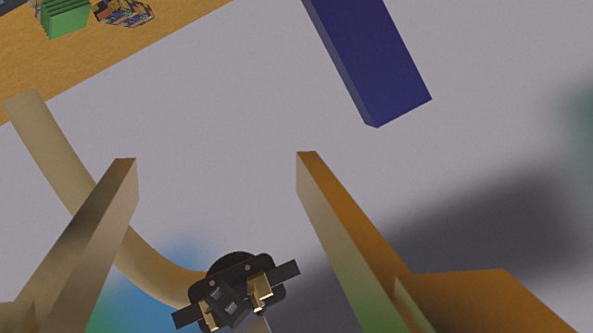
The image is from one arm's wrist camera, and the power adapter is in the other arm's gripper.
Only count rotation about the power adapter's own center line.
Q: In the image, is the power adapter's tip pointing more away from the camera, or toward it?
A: Toward
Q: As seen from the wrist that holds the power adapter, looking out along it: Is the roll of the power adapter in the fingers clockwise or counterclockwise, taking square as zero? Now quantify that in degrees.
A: Clockwise, 25 deg
